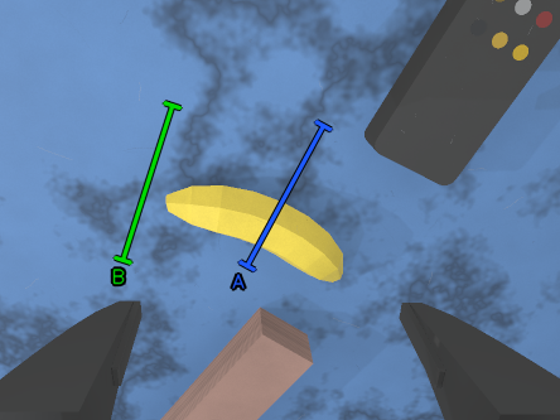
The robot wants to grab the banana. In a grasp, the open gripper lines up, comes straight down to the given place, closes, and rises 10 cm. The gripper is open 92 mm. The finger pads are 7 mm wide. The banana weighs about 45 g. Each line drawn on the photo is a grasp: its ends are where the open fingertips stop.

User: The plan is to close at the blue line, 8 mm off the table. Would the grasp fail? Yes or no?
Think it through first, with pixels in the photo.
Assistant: Open fingertips: (247, 265) and (323, 125)
Way in: clear.
The fingers overlap it by 18 mm from their tips.
Width at the pads: 29 mm
Once gripped, the pads press on it head-on.
Weight: about 45 g
Center of mass: (266, 228), 4 mm horizontally from the middle of where it's gripped
The pads can hold that.
Answer: No
